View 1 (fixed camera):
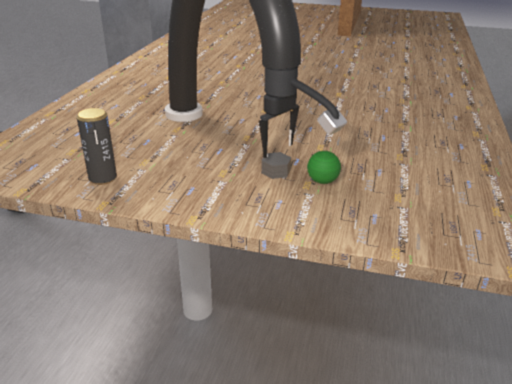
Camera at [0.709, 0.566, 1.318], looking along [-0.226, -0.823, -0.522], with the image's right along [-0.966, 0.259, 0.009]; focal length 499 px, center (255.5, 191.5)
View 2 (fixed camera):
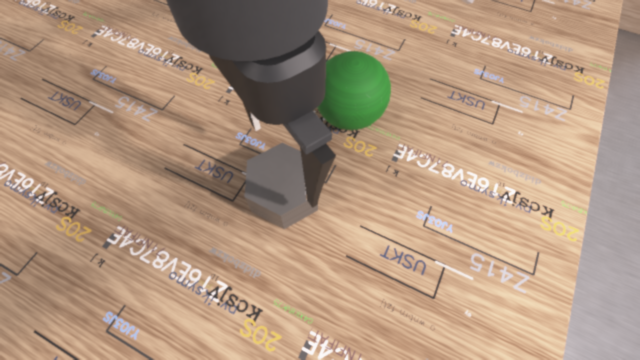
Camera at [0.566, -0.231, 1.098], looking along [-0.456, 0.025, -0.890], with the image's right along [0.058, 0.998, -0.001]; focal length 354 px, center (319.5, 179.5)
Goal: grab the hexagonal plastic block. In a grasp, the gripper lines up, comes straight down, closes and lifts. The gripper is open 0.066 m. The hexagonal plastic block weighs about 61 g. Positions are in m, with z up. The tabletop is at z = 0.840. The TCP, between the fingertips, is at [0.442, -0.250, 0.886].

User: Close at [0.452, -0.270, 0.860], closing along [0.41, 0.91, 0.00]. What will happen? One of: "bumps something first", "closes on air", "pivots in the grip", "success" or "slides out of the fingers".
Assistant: bumps something first
